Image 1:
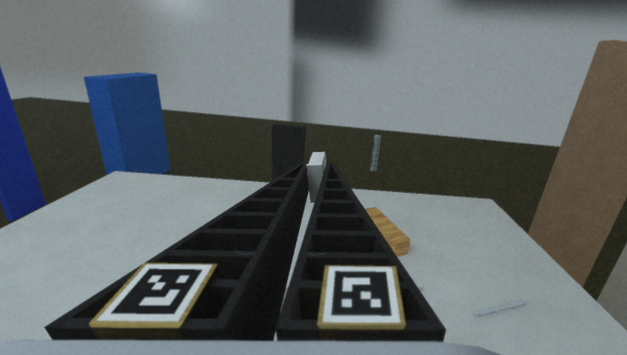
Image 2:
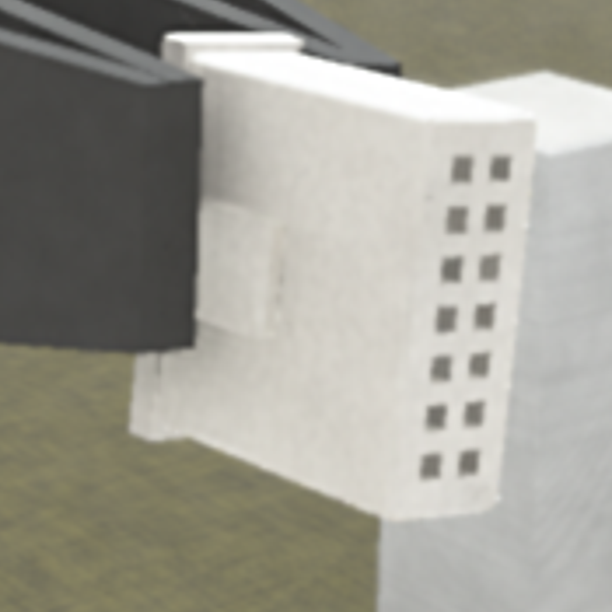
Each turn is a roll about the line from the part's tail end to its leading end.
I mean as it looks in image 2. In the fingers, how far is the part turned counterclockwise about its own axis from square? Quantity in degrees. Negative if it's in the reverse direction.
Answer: -3

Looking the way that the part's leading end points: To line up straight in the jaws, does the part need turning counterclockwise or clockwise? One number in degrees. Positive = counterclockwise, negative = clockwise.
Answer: -3

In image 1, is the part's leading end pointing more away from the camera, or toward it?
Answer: Away

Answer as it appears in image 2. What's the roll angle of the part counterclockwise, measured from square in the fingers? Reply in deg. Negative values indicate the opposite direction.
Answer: -3

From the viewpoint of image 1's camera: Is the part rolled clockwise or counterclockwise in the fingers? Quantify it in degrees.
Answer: 3 degrees counterclockwise
